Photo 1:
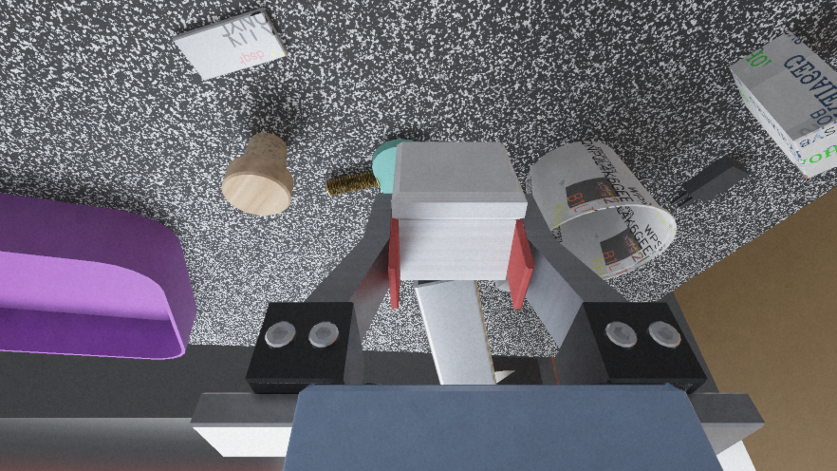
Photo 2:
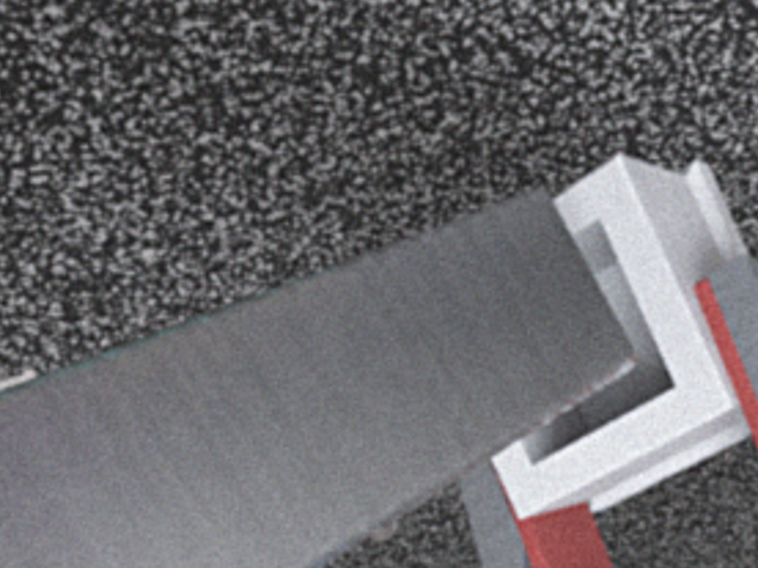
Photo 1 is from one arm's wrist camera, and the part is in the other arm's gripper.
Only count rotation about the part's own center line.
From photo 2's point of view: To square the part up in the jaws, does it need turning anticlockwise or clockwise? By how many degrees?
28 degrees clockwise
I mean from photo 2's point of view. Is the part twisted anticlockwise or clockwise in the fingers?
anticlockwise
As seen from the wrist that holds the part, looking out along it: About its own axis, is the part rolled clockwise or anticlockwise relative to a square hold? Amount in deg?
28 degrees anticlockwise
